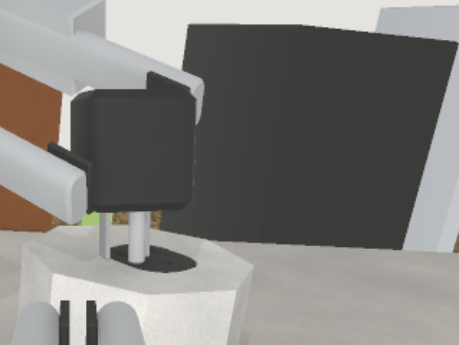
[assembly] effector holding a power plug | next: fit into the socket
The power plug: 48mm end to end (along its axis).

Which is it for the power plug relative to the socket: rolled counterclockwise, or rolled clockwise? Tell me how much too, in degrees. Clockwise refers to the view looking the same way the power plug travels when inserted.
Clockwise, 30°

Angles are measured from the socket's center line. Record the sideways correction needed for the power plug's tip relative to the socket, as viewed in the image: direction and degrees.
Left, 7°

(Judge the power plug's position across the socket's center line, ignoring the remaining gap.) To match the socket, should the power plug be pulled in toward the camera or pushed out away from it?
Pushed out

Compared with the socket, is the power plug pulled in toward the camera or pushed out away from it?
Pulled in

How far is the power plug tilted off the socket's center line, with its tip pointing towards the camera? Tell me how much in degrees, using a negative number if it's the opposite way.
7

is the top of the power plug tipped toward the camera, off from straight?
no

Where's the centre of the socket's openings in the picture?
(150, 257)

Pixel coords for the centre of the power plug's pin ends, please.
(129, 259)

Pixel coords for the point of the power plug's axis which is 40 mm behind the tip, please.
(131, 122)

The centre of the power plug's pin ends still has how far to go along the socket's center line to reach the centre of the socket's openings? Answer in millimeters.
2 mm

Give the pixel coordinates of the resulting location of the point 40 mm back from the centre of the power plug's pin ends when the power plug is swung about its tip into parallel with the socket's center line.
(147, 123)

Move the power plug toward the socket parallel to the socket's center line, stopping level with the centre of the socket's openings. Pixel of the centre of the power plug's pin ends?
(129, 264)

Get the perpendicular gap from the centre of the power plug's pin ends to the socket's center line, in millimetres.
12 mm
